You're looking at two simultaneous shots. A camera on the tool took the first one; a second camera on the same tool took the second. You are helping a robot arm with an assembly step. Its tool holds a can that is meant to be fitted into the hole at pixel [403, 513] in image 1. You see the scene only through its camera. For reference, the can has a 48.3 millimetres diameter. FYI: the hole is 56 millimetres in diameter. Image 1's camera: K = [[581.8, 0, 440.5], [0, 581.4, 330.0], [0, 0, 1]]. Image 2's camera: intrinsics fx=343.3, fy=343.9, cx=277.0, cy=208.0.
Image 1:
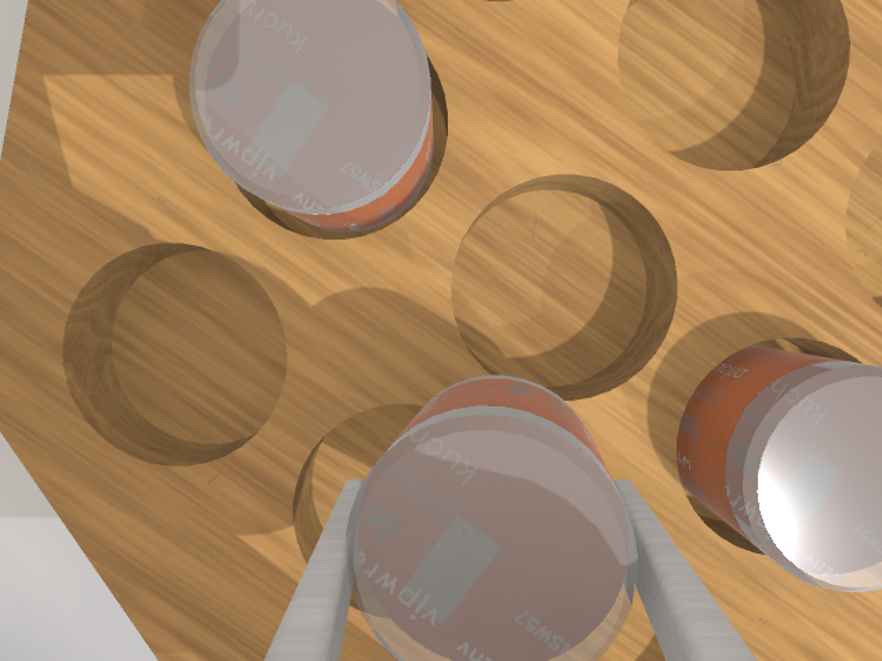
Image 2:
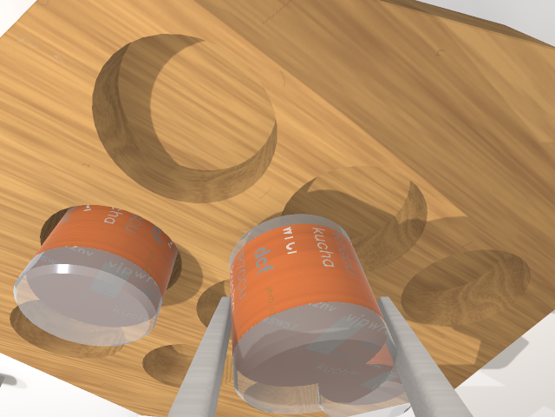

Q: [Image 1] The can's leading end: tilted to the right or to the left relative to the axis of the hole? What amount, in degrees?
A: 8 degrees right
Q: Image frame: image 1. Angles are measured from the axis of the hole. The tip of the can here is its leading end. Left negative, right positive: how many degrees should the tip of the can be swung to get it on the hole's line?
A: -8°
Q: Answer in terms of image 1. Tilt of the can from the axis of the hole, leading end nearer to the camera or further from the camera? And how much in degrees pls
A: 0 degrees
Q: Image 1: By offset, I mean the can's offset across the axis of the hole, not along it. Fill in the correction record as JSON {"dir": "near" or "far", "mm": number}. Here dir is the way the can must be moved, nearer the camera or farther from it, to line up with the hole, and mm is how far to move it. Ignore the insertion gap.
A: {"dir": "far", "mm": 11.0}
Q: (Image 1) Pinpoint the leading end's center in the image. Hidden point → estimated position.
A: (497, 471)
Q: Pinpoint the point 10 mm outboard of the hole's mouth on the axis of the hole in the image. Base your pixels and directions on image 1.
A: (400, 529)
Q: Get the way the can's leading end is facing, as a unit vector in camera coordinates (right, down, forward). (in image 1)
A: [0.13, -0.07, 0.99]
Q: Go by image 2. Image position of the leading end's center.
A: (290, 257)
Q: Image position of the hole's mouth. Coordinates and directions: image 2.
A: (351, 227)
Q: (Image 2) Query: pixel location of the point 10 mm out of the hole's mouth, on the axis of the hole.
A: (356, 246)
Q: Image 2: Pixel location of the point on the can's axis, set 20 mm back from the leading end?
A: (300, 299)
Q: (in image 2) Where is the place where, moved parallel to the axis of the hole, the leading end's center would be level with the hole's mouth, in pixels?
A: (290, 249)
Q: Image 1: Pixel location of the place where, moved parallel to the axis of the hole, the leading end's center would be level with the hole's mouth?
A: (495, 466)
